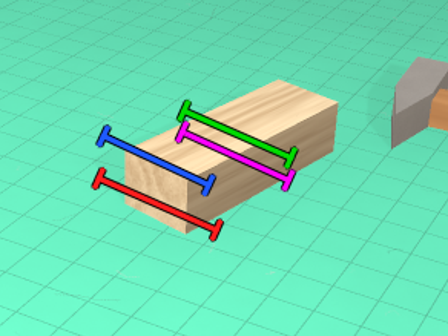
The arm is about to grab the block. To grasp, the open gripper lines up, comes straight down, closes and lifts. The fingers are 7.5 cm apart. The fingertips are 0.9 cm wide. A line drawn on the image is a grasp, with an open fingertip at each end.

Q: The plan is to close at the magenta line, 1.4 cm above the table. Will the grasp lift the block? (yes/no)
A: yes
